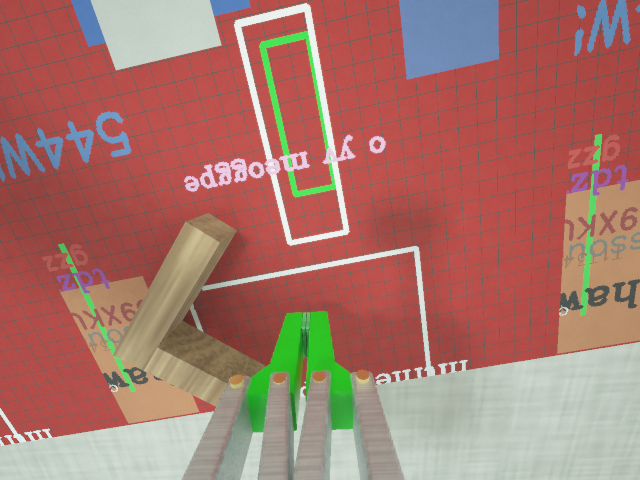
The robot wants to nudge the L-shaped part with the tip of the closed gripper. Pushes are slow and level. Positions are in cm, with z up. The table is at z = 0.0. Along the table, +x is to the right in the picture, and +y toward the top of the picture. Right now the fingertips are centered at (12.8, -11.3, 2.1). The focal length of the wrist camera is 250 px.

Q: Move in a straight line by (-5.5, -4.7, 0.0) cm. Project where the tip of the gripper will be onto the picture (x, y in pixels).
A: (214, 395)

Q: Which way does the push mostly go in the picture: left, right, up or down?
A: left

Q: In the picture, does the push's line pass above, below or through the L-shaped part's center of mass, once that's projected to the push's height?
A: Below it

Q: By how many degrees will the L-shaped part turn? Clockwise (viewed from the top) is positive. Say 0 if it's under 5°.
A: 28
